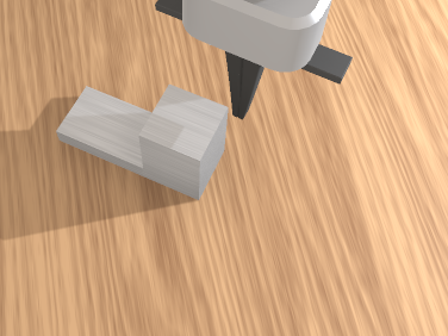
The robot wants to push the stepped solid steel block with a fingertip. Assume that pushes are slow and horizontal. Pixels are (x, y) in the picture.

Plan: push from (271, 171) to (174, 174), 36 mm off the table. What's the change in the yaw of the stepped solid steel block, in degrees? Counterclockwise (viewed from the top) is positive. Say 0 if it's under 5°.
-20

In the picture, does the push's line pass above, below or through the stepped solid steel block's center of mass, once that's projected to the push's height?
Below it

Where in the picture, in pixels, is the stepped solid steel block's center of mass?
(164, 139)

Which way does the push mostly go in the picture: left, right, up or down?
left
